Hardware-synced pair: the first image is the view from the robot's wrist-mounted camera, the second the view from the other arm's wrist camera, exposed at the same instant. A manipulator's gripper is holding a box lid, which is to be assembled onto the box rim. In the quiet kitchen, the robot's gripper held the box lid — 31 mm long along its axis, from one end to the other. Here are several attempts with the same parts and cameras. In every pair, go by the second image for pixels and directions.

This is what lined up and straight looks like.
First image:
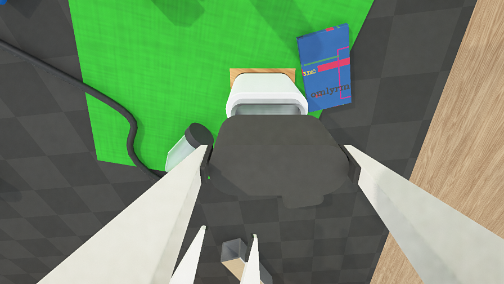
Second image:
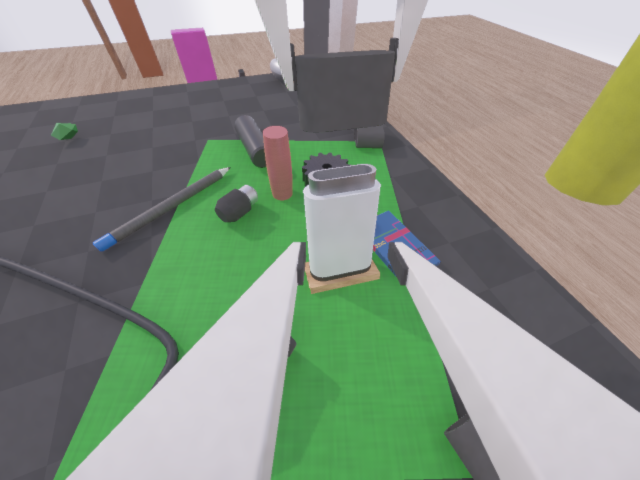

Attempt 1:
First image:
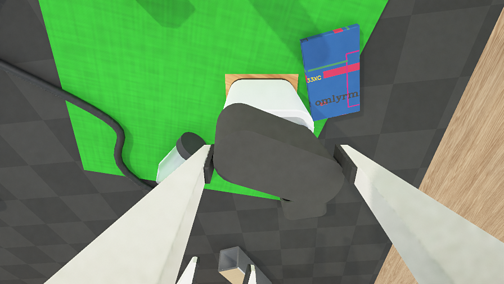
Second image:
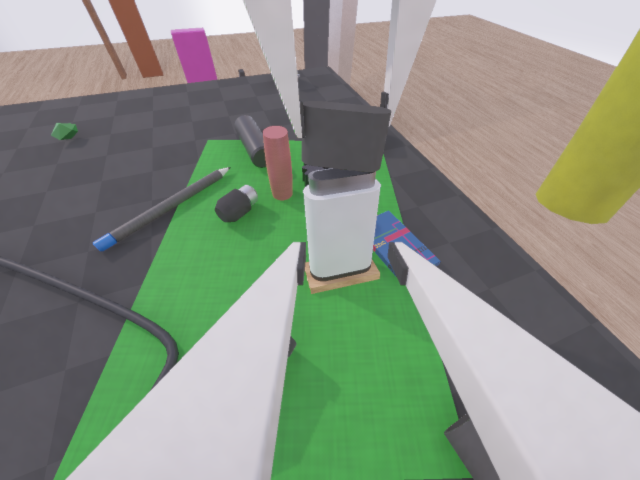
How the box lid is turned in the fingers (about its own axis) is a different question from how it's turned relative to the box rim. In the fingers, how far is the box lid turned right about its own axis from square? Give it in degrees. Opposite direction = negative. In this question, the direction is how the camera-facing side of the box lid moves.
-23

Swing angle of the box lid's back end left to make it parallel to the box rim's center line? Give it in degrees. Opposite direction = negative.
5

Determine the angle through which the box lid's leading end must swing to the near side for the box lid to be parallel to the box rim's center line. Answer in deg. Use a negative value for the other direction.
-3

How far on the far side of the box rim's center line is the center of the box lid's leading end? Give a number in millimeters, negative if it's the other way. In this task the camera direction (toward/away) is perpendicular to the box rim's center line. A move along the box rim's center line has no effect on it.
3.4
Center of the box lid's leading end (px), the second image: (340, 163)

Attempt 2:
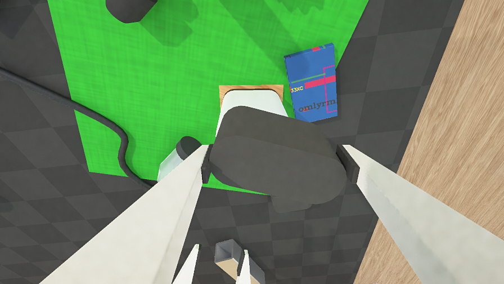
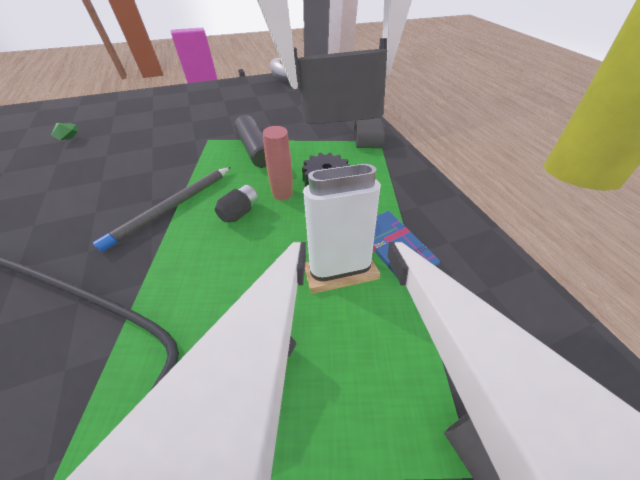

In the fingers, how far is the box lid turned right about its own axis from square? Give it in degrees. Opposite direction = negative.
-15

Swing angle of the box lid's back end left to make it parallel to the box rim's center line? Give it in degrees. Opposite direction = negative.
-3

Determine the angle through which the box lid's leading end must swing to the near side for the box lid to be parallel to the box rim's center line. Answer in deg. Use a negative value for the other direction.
0

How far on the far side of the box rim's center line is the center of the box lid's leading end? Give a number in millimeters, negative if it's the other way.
19.8
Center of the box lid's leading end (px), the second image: (343, 116)

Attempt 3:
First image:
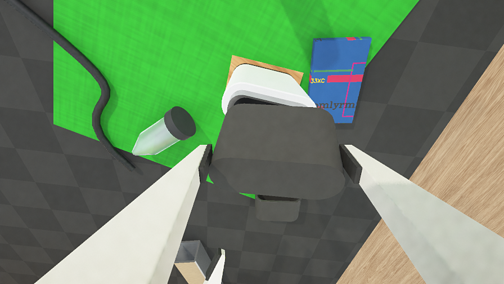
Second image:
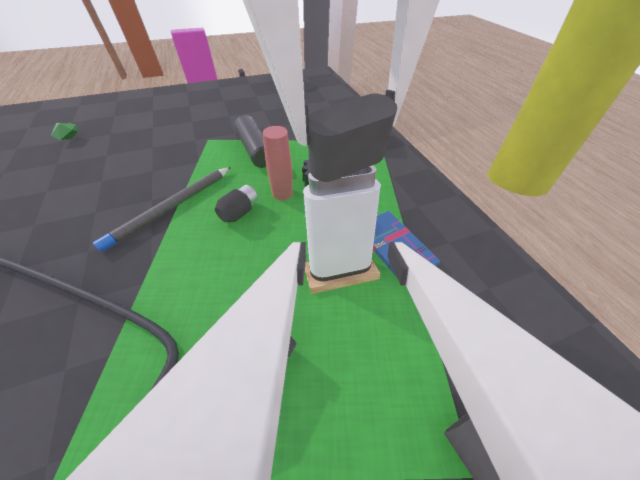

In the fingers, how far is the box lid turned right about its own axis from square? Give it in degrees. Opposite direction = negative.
1

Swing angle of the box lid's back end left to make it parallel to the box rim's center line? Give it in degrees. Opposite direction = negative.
4

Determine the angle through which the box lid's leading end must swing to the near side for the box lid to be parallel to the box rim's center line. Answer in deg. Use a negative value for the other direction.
20

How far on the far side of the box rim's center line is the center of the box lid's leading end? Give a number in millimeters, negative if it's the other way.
0.7
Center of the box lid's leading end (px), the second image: (347, 161)
